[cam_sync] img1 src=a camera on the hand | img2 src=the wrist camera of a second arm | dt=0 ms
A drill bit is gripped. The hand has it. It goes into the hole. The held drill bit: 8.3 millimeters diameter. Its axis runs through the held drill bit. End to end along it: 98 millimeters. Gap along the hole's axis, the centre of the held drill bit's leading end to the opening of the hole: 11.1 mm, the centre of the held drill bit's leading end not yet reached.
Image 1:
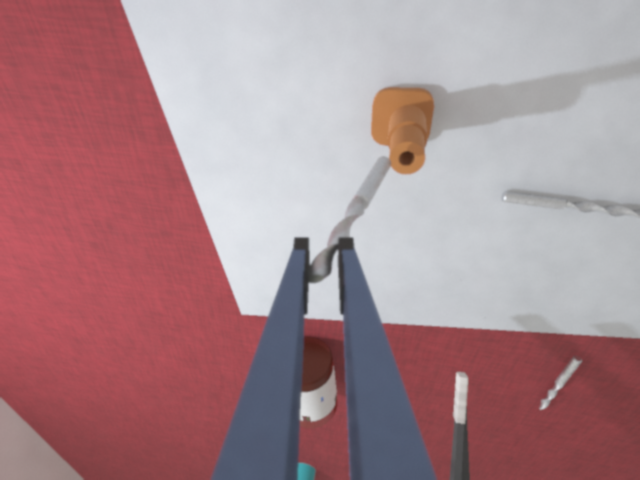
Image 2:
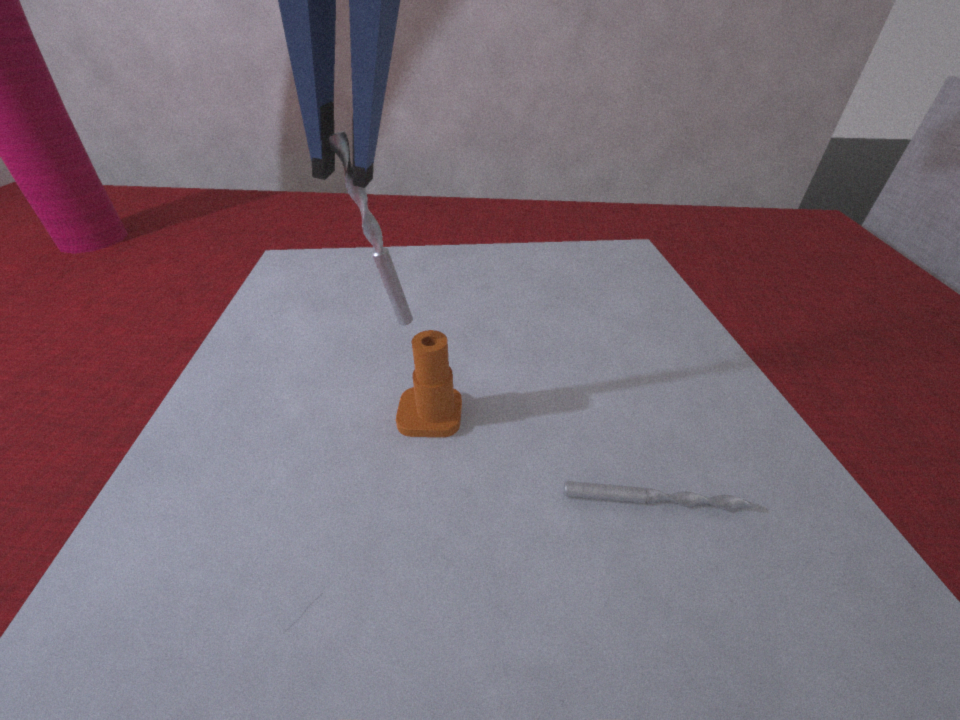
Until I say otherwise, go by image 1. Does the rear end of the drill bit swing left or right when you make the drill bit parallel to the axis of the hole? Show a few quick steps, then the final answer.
Leading end at [384, 162]
50 mm back along its center line: [355, 209]
If it were straight, that would be at [378, 213]
The difference has a component of 22.6 px left
At about 2.24 px/mm, that's 22.6 / 2.24 = 10.1 mm
Its rear end leans asin(10.1 / 50) = 12° that way, so its leading end points right
Final answer: right

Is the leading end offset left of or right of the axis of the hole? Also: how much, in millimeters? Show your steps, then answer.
Leading end at [384, 162], hole at [406, 158]
Gap along the axis ≈ 11.1 mm
Pushed straight in, it lands at [385, 153]
Its miss has a component of 22.0 px left
Scale that way ≈ 1.78 px/mm
Offset = 22.0 / 1.78 = 12.4 mm
Final answer: left, 12.4 mm

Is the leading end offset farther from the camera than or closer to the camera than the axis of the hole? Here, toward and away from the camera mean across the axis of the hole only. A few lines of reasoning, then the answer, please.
Image 1: leading end at [384, 162], hole at [406, 158]
Image 2: leading end at [406, 321], hole at [429, 340]
Let g be the gap along the axis, d the offset away from image 1's camera, and s the offset to the right in image 1
s ≈ -12.4 mm
In image 1 it looks 1.6 mm out along the axis: 0.43 g + 0.9 d + 0.06 s = 1.6
In image 2 it looks 11.5 mm out along the axis: 0.8 g - 0.6 d - 0.08 s = 11.5
Solving: g = 11.1 mm, d = -2.7 mm
Final answer: closer
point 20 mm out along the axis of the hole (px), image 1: [406, 175]
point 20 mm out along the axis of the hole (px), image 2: [426, 311]
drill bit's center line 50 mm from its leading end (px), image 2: [375, 238]
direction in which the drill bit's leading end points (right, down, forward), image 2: [0.20, 0.76, 0.61]
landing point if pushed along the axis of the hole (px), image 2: [408, 337]
